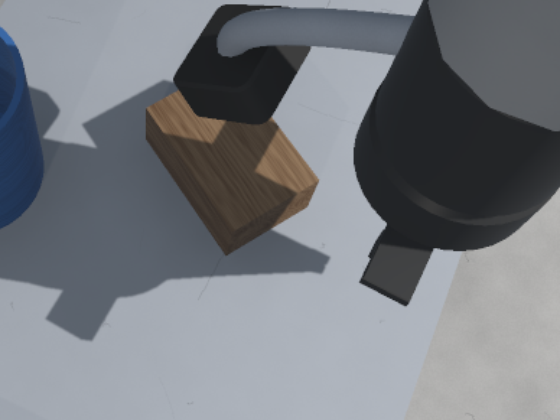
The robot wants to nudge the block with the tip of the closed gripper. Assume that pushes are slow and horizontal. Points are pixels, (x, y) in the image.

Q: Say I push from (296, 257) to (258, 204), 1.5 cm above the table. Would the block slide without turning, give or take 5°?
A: Yes.
